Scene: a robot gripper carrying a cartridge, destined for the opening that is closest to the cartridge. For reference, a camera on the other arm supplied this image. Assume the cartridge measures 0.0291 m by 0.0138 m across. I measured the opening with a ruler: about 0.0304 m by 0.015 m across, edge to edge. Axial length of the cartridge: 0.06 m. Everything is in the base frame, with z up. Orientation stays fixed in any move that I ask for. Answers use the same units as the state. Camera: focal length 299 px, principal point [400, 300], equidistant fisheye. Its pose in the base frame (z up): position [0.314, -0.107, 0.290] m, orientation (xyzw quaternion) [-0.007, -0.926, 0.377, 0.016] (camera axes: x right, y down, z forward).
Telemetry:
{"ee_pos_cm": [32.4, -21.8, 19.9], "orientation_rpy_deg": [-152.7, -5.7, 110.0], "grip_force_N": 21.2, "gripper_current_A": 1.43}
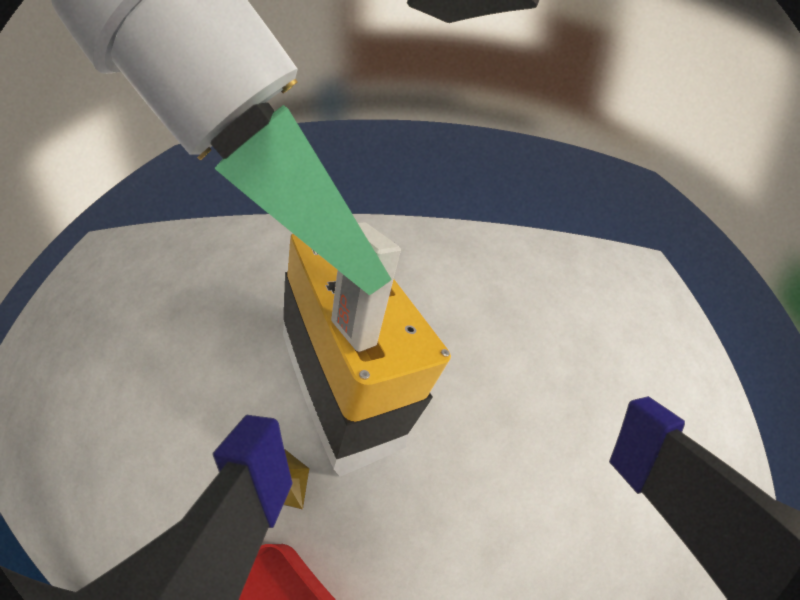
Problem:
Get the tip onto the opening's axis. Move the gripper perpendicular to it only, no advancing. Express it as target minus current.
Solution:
[-0.6, 0.0, -0.2]
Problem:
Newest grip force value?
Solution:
21.2 N
